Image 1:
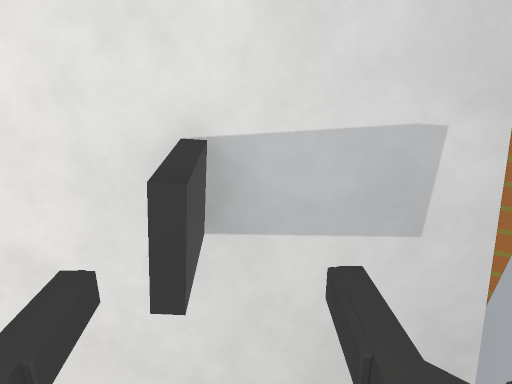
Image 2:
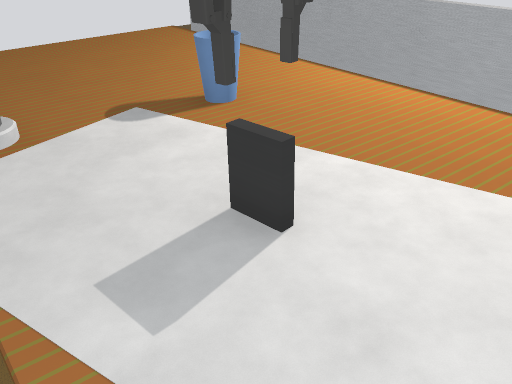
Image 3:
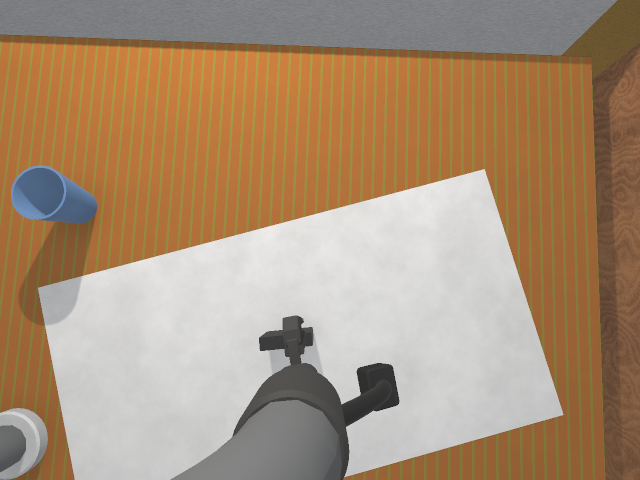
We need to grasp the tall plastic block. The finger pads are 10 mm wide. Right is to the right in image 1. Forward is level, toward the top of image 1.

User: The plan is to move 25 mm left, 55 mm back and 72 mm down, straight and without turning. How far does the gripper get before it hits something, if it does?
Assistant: All the way

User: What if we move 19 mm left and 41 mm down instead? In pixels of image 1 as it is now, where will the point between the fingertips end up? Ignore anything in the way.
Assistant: (171, 223)

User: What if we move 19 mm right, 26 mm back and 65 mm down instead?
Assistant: (266, 252)

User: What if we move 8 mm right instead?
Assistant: (241, 283)

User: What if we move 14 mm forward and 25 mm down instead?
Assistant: (217, 204)

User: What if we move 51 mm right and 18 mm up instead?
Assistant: (418, 325)
